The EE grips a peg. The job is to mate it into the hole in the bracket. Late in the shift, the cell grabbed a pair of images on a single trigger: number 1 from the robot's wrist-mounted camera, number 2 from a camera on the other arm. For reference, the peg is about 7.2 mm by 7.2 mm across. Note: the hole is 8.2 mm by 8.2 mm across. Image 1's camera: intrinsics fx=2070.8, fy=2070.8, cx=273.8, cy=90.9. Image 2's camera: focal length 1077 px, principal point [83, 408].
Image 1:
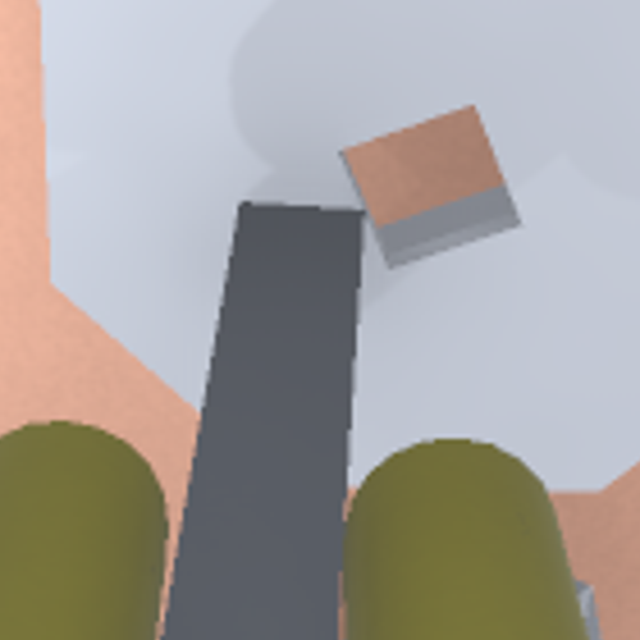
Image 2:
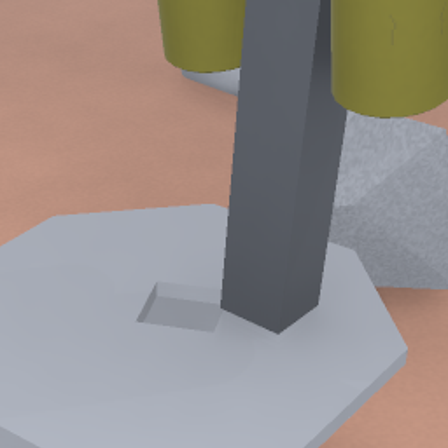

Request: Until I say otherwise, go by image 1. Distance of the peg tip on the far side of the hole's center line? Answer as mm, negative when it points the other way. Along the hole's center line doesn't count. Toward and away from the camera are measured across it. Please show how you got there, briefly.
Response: Image 1: leading end at [299, 260], hole at [430, 188]
Image 2: leading end at [269, 306], hole at [184, 306]
Let g be the gap along the axis, d the offset away from image 1's camera, and s the offset to the right in image 1
s ≈ -7.6 mm
In image 1 it looks 3.5 mm out along the axis: 0.45 g + 0.89 d + 0.06 s = 3.5
In image 2 it looks -0.1 mm out along the axis: 0.84 g + 0.45 d + 0.3 s = -0.1
Solving: g = 0.3 mm, d = 4.3 mm
Answer: 4.3
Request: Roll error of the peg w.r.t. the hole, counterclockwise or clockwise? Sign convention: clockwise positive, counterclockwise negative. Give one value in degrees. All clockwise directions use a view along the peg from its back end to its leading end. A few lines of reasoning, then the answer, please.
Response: Across its leading end, its midline runs from [237, 256] to [361, 264]
Matched to the hole, that would run from [242, 278] to [357, 241]
So it's rolled about 24° clockwise
Answer: 24
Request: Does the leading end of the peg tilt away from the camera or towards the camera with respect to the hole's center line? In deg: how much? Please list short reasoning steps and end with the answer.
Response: If it were straight, the peg would be seen about 29° from end-on
It's seen about 30° from end-on
Its back end leans 30 - 29 = 1° away from the camera, so its leading end points towards the camera
Answer: 1° towards
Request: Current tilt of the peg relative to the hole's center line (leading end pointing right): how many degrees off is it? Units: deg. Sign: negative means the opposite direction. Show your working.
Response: Leading end at [299, 260]
30 mm back along its center line: [259, 592]
If it were straight, that would be at [285, 584]
The difference has a component of 25.6 px left
At about 22.36 px/mm, that's 25.6 / 22.36 = 1.1 mm
Its back end leans asin(1.1 / 30) = 2° that way, so its leading end points right
Answer: 2
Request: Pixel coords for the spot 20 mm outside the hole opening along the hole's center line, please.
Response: [446, 375]
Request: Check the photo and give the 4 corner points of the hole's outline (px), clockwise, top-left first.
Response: [337, 151], [474, 104], [522, 225], [388, 270]
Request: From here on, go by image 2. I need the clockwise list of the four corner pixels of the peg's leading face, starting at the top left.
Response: [220, 308], [261, 280], [318, 305], [278, 334]
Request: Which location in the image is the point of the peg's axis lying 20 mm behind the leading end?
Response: [290, 123]
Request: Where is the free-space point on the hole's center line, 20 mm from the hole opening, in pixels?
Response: [185, 124]
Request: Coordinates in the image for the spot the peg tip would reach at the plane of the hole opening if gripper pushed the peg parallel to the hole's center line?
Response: [269, 309]
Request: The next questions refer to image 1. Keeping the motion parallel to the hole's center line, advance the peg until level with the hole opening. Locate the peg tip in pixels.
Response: [299, 257]
